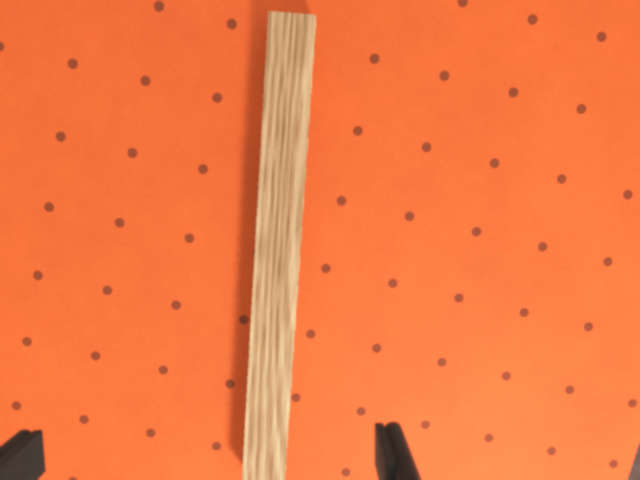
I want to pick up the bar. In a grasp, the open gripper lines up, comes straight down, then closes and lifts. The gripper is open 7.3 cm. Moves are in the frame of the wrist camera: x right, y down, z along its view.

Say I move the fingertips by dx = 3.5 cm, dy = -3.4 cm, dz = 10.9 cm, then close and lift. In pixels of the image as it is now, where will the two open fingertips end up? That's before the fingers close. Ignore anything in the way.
(264, 266) and (420, 263)

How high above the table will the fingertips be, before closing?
0.6 cm

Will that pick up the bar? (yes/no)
no

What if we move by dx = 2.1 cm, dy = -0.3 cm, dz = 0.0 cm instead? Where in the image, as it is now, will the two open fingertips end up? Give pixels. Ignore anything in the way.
(141, 435) and (468, 428)

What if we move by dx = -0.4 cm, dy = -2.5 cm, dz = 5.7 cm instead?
(134, 300) and (342, 297)

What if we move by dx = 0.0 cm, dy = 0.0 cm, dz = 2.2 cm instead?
(95, 411) and (364, 406)
